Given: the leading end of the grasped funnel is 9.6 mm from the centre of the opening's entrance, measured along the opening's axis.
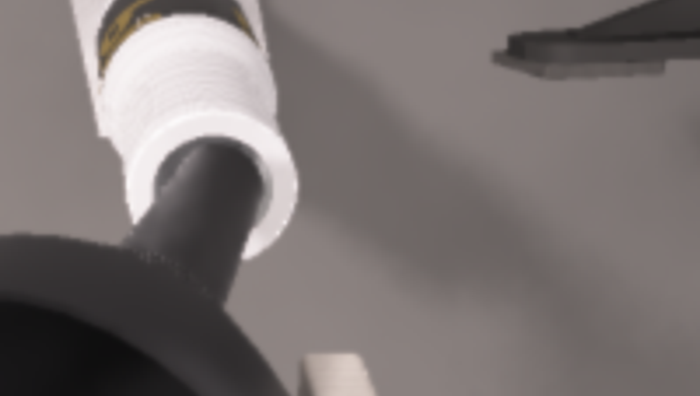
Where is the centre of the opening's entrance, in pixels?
(212, 191)

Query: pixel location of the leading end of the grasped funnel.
(221, 183)

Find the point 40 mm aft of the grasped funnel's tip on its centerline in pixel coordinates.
(137, 339)

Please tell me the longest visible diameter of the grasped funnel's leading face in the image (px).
88 px

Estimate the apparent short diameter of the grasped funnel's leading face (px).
75 px

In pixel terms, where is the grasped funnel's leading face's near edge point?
(212, 143)

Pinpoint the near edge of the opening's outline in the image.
(197, 137)

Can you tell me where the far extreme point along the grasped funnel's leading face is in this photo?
(231, 223)

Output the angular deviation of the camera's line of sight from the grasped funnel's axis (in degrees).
28 degrees

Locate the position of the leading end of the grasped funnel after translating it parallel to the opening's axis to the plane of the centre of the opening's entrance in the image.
(213, 153)

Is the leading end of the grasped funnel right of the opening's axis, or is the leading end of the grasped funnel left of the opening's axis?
right

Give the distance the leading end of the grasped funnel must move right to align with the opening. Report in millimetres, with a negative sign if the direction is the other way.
-1.5

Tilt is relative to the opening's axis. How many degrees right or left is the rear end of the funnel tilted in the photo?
19° left.

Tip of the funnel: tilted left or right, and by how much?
Right by 19°

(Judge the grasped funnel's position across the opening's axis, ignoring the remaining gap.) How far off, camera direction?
5.6 mm too close to the camera.

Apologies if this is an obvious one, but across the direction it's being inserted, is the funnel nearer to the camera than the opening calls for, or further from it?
nearer
